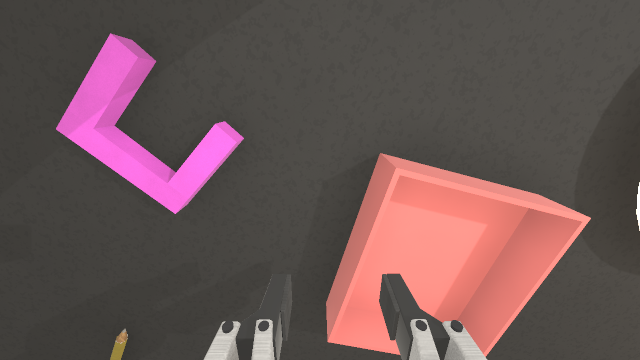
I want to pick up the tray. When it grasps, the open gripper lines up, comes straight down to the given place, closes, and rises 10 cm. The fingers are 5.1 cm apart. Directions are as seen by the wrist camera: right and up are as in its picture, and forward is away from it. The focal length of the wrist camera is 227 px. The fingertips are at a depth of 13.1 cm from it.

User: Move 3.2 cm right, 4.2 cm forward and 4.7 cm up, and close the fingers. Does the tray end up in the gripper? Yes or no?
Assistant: Yes

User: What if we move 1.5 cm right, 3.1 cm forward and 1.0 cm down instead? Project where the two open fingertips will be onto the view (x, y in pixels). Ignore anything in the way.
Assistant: (318, 281) and (390, 281)

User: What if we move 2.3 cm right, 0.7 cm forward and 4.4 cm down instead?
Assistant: (331, 355) and (415, 355)

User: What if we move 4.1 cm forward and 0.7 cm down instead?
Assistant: (297, 271) and (365, 270)

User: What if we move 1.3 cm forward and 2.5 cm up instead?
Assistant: (294, 238) and (374, 238)

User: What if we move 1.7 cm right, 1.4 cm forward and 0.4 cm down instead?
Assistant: (321, 282) and (401, 282)

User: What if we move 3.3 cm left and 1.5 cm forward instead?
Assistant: (243, 276) and (322, 276)

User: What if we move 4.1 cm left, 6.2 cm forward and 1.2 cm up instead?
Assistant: (252, 239) and (312, 239)

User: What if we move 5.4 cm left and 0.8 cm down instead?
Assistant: (197, 302) and (286, 302)
